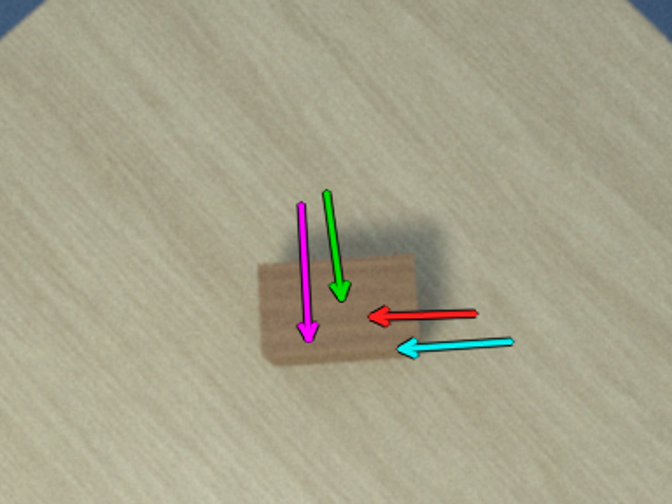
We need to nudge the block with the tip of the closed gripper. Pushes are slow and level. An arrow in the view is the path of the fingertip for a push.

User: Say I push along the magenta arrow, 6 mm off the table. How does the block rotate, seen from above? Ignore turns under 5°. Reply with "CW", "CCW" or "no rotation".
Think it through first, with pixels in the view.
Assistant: The push goes from (301, 205) to (308, 339).
In the view, it goes mostly down.
The center of mass is at (341, 312). Projected to the push's height, it's at (343, 317).
The push's line passes left of the center of mass.
Pushing down, left of the center of mass, turns it counterclockwise.
Answer: CCW
